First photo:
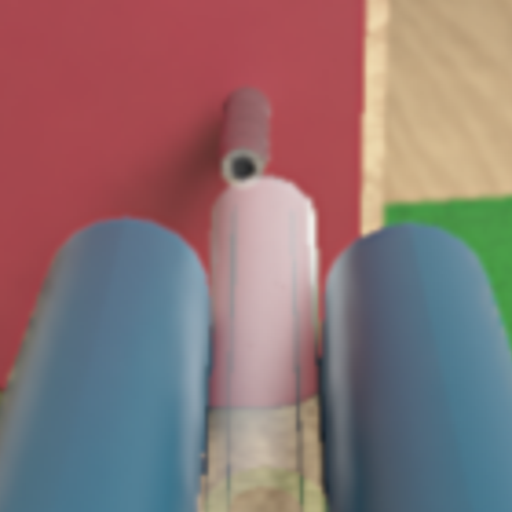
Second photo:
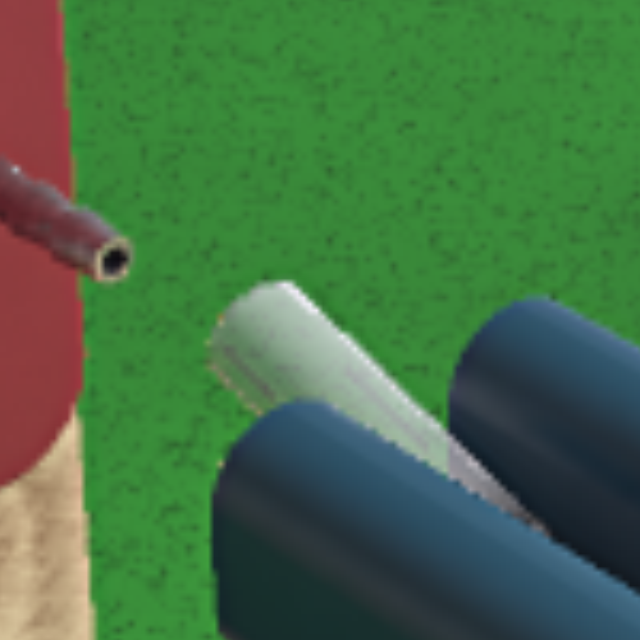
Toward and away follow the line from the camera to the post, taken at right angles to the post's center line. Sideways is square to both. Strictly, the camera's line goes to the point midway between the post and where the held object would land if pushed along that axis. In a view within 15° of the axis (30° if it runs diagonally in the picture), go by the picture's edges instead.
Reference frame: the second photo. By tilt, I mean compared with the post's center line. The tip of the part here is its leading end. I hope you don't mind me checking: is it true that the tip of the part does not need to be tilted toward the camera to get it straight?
Yes
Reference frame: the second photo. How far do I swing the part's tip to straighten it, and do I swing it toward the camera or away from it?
12°, away from the camera
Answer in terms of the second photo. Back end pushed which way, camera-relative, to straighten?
Toward the camera.
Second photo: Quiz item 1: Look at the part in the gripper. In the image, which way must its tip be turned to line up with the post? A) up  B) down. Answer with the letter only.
B
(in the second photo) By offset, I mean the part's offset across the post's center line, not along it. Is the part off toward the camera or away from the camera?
away from the camera
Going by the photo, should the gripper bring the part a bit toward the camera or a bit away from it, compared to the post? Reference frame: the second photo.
A bit toward the camera, 1.4 mm.
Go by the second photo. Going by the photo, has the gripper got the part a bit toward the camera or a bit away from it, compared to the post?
A bit away from the camera, 1.4 mm.
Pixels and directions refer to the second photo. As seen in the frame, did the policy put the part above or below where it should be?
Above
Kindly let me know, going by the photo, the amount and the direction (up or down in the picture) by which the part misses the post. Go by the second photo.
Up, 1.0 mm
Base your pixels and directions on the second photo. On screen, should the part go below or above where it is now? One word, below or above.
below
